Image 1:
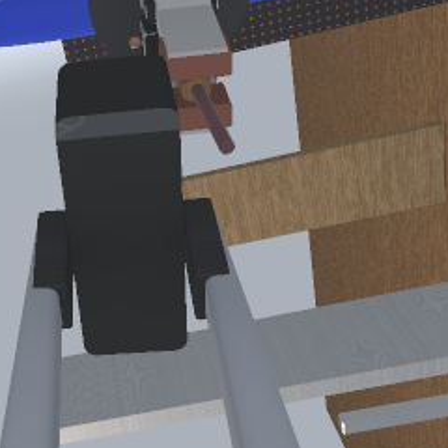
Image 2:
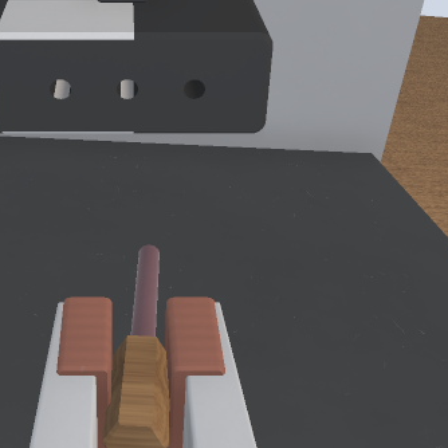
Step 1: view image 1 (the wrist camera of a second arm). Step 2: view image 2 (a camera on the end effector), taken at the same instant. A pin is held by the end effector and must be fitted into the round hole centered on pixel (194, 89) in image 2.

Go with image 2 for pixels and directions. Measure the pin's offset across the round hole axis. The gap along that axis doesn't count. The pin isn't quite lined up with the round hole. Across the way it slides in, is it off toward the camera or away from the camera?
away
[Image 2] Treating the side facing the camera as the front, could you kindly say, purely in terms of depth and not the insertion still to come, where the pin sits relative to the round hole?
Behind it
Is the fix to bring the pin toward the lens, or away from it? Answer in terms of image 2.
Toward the lens, 28.6 mm.
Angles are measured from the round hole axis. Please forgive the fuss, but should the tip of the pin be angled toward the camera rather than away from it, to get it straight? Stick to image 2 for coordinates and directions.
Yes
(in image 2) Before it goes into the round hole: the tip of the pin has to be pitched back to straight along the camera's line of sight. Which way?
Toward the lens
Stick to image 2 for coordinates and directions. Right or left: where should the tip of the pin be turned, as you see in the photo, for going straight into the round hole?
left
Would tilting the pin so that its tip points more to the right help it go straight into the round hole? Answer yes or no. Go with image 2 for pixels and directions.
no
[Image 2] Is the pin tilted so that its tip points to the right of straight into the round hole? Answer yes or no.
yes
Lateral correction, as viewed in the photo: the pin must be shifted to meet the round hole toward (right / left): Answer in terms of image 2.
Right
